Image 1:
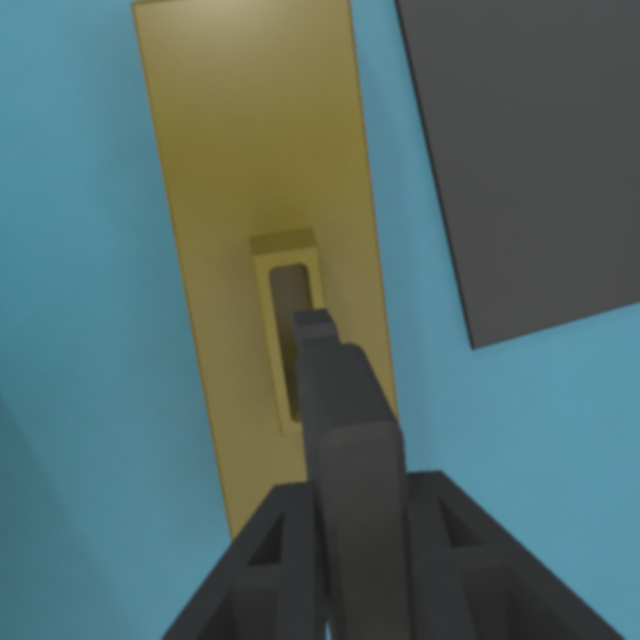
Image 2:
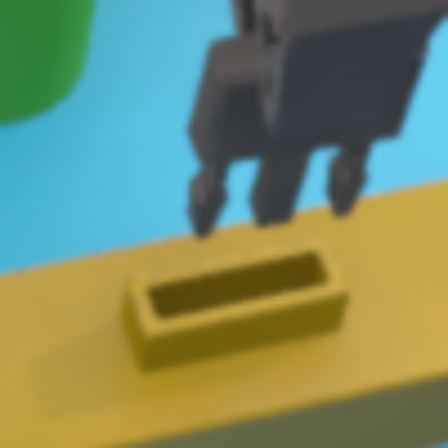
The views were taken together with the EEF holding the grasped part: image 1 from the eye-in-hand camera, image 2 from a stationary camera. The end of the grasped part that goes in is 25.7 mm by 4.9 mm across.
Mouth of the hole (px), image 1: (299, 345)
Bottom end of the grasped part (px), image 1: (316, 389)
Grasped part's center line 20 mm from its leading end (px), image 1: (338, 460)
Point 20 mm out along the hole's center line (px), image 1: (312, 404)
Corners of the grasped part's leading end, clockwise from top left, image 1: (290, 312), (327, 307), (341, 462), (306, 468)
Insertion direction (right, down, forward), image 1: [-0.14, -0.28, 0.95]
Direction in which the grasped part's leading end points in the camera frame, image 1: [-0.16, -0.24, 0.96]
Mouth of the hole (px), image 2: (238, 285)
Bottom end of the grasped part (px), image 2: (268, 213)
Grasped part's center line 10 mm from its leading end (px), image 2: (280, 175)
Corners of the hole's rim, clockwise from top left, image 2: (143, 286), (318, 249), (332, 283), (156, 322)
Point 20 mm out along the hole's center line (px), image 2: (254, 209)
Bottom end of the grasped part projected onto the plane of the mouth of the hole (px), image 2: (252, 288)
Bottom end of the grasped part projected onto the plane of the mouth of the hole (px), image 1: (303, 333)

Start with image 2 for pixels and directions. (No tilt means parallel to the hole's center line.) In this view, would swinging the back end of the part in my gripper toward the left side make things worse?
No

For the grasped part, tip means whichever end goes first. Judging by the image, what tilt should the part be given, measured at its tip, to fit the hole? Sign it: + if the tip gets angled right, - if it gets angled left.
3°

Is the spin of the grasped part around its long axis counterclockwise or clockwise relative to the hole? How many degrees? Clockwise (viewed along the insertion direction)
Clockwise, 3°

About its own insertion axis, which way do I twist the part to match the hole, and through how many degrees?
Counterclockwise, through 3 degrees.

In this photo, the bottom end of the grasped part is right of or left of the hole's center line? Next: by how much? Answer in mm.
Right, 2.1 mm

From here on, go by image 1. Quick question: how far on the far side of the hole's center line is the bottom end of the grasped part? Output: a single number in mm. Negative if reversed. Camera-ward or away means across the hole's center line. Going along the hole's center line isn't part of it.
-1.8

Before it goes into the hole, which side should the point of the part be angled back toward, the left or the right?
It should be angled back toward the right.

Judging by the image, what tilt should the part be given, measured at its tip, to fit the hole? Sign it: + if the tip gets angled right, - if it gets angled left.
2°

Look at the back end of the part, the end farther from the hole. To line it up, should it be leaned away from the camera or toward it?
Away
